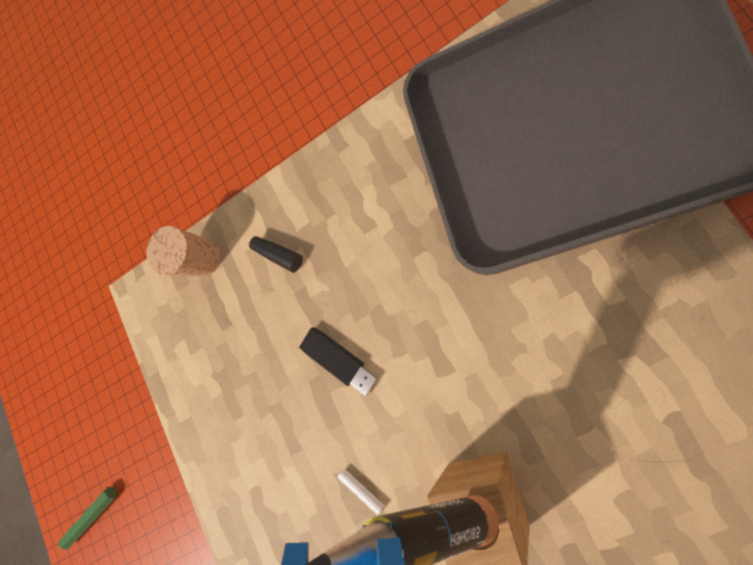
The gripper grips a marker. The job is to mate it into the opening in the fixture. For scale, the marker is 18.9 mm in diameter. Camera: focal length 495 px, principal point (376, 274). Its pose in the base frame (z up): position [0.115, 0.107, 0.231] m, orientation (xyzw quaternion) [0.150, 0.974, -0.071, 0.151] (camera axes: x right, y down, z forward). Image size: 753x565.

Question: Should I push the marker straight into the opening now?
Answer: No. Swing the marker's rear end 24° right, pivoting on its leading end. Move the marker 6 mm away from the camera. Then push it straight in.
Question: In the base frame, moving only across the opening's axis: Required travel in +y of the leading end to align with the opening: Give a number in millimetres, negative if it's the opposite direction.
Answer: 4
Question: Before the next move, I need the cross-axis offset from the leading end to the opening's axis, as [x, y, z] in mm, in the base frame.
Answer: [3.4, 4.4, 0.0]
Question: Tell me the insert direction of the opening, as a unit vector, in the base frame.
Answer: [0.00, 0.00, -1.00]
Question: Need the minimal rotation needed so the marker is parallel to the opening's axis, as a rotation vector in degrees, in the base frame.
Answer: [-15, -19, 0]
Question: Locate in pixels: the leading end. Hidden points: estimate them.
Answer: (479, 519)
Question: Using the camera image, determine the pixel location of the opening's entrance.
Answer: (476, 526)
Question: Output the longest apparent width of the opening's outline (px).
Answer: 50
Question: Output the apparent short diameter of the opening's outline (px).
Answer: 43
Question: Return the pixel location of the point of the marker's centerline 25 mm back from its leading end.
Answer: (447, 528)
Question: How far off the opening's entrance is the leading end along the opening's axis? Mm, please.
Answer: 5 mm
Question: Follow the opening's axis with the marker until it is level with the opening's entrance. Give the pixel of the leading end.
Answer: (480, 514)
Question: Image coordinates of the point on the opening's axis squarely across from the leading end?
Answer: (474, 531)
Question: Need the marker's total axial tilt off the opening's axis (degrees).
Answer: 24
